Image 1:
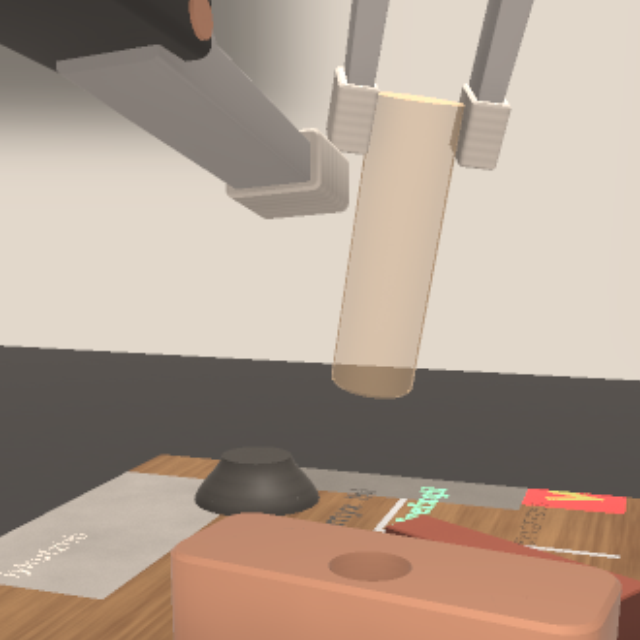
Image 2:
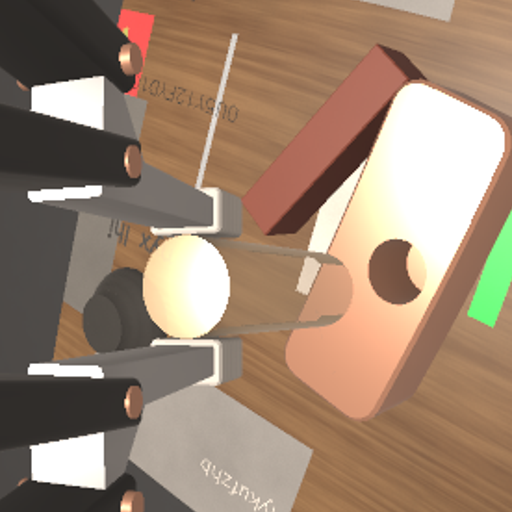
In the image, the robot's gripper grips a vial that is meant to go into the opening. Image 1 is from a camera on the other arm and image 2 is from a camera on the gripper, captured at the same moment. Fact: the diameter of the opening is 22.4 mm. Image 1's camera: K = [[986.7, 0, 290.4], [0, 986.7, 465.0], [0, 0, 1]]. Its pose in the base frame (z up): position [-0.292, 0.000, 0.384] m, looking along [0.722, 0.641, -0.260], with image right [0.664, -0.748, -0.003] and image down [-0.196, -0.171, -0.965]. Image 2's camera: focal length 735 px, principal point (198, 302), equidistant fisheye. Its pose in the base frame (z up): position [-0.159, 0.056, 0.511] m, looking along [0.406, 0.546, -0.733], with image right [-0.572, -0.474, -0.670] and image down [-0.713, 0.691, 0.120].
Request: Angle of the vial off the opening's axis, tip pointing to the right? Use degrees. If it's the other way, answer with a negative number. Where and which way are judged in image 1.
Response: -8
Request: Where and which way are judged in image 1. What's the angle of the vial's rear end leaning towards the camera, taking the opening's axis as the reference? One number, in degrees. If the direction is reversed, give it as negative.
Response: 9
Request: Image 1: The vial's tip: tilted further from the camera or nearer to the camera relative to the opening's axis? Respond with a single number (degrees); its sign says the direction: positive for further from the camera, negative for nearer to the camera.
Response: 9
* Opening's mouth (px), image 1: (370, 565)
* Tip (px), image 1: (371, 384)
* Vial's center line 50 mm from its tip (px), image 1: (404, 184)
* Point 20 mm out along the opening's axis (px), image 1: (371, 494)
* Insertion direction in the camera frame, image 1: [0.00, 0.97, 0.26]
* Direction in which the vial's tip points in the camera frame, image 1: [-0.12, 0.90, 0.41]
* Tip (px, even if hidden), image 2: (320, 289)
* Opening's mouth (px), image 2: (396, 271)
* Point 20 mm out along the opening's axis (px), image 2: (368, 277)
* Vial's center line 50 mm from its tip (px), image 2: (231, 287)
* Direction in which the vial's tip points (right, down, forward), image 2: [0.54, -0.01, 0.84]
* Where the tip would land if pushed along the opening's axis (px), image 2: (398, 274)
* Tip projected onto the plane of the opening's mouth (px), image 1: (367, 566)
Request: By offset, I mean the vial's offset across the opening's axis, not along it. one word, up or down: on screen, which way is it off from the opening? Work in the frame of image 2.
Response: down
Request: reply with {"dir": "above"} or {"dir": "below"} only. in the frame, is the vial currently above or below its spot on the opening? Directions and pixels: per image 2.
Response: {"dir": "below"}
